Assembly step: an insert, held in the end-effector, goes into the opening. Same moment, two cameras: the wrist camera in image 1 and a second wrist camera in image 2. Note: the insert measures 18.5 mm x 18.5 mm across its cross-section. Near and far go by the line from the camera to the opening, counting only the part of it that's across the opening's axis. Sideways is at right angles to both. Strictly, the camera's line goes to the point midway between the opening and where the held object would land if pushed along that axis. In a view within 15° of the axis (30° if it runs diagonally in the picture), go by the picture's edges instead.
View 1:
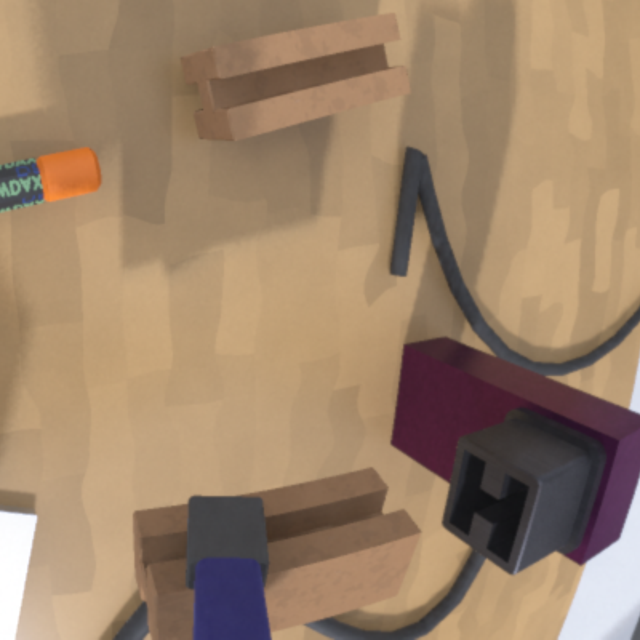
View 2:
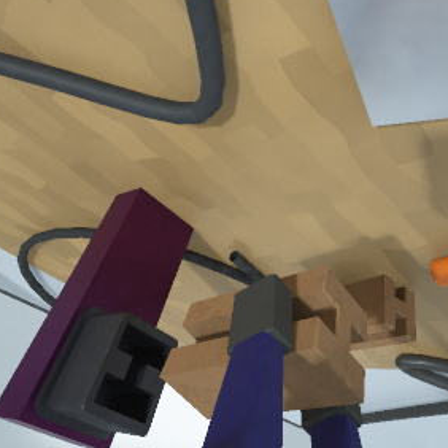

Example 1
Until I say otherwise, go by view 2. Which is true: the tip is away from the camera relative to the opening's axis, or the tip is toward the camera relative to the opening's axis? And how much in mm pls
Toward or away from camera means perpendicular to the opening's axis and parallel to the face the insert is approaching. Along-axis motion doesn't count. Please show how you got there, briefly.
View 2: tip at (197, 358), opening at (136, 372)
View 1: tip at (387, 531), opening at (486, 506)
Let g be the gap along the axis, d the offset away from view 2's camera, and s the offset downward in view 2
s ≈ -3.4 mm
In view 2 it looks 15.0 mm out along the axis: 0.6 g + 0.8 d + 0.02 s = 15.0
In view 1 it looks 18.9 mm out along the axis: 0.73 g - 0.33 d - 0.59 s = 18.9
Solving: g = 23.6 mm, d = 1.1 mm
=> 1.1 mm away

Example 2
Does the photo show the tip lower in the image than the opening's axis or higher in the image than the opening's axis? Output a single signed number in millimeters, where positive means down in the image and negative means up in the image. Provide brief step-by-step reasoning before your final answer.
Tip at (197, 358), opening at (136, 372)
Gap along the axis ≈ 23.5 mm
Pushed straight in, it lands at (142, 357)
Its miss has a component of 14.9 px up in the image
Scale that way ≈ 4.35 px/mm
Offset = 14.9 / 4.35 = 3.4 mm
=> -3.4

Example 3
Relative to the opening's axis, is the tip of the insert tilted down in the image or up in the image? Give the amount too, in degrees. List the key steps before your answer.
Tip at (197, 358)
30 mm back along its center line: (287, 340)
If it were straight, that would be at (288, 360)
The difference has a component of 19.6 px up in the image
At about 5.26 px/mm, that's 19.6 / 5.26 = 3.7 mm
Its rear end leans asin(3.7 / 30) = 7° that way, so its tip points down in the image
=> 7 degrees down

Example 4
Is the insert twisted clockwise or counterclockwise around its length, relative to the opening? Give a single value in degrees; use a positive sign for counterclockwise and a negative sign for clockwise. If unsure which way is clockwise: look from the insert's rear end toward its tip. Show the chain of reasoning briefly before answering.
Across its tip, its midline runs from (183, 396) to (210, 325)
Matched to the opening, that would run from (188, 399) to (206, 322)
So it's rolled about 12° clockwise
=> -12
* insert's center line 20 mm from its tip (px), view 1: (288, 557)
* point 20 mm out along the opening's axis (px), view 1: (413, 536)
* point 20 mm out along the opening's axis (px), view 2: (183, 374)
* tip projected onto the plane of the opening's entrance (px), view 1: (474, 498)
